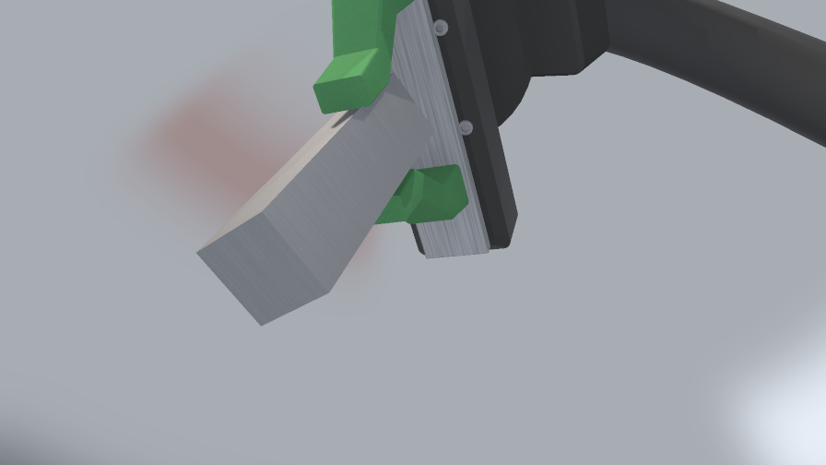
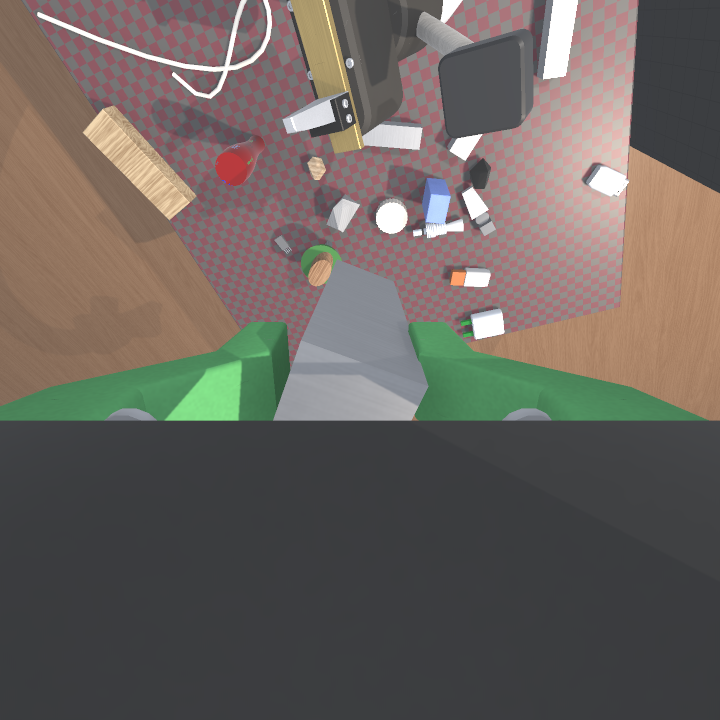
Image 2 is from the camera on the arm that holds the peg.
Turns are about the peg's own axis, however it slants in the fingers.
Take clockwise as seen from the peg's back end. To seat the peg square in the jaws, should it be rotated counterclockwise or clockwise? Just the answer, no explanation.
Counterclockwise
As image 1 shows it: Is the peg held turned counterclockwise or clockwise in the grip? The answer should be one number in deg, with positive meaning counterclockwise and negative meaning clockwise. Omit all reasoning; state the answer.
21
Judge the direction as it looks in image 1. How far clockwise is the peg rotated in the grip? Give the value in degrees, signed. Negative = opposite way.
-21
